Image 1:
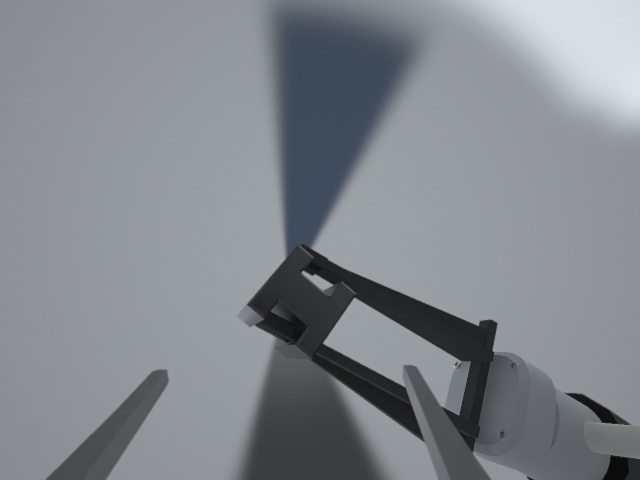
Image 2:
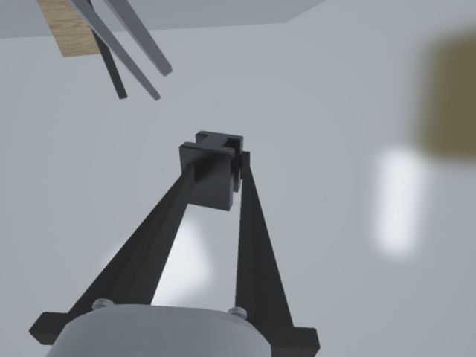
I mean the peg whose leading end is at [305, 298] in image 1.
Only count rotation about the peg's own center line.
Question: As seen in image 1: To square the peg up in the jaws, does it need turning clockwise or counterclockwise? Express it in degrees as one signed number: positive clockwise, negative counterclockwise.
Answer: -12
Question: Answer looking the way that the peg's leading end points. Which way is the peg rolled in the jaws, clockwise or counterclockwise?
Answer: Counterclockwise
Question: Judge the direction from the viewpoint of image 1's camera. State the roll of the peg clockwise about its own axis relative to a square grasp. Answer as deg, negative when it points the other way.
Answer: 12
